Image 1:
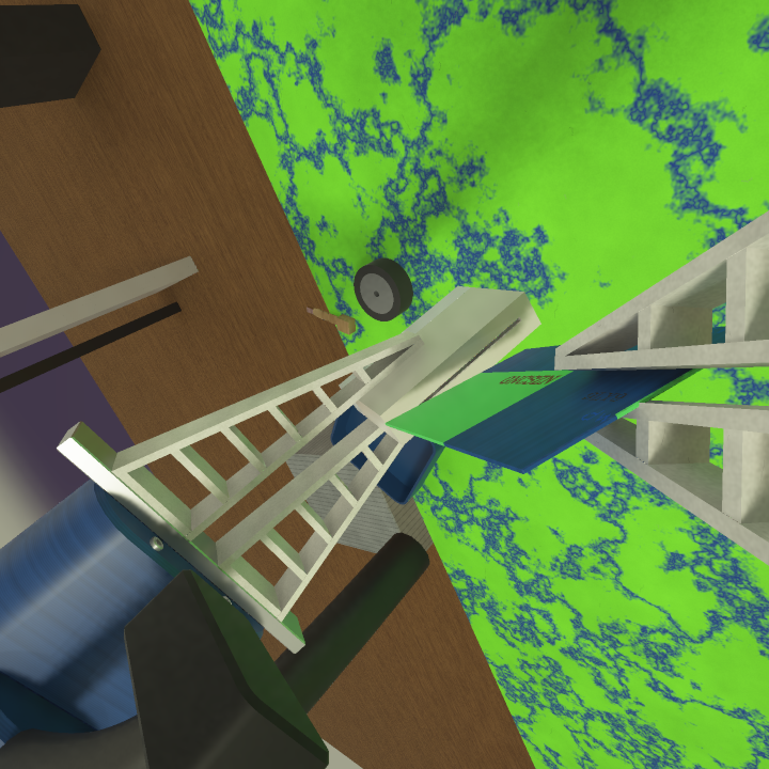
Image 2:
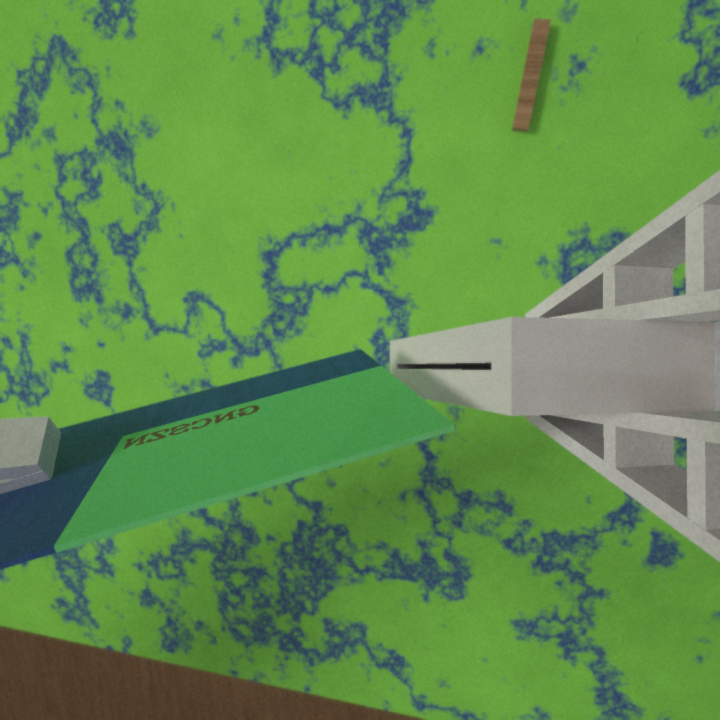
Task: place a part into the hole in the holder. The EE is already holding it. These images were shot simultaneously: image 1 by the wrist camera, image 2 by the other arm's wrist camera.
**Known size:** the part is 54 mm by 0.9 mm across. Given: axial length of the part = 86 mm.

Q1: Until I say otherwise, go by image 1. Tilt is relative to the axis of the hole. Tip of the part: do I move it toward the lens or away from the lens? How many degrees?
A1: Toward the lens, 12°

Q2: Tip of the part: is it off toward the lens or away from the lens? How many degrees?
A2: Away from the lens, 12°

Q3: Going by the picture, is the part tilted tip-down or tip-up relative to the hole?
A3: tip-down

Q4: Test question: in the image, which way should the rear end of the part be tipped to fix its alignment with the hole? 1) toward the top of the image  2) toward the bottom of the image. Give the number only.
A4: 2

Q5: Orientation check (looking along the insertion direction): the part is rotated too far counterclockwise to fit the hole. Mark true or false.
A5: False

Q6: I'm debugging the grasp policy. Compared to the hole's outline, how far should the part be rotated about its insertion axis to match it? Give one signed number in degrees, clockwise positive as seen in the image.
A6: -14°

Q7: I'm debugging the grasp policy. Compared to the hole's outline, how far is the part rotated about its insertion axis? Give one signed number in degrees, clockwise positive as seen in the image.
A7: 14°

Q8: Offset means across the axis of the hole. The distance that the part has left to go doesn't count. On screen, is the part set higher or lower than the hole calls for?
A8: lower

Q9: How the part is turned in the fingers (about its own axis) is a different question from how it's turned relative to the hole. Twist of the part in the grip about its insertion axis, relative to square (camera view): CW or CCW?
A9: CCW

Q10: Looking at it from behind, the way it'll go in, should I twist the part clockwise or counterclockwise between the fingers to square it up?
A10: clockwise

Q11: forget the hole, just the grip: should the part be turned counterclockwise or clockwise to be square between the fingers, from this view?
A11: clockwise

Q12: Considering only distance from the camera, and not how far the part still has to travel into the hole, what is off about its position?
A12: It is too close to the camera
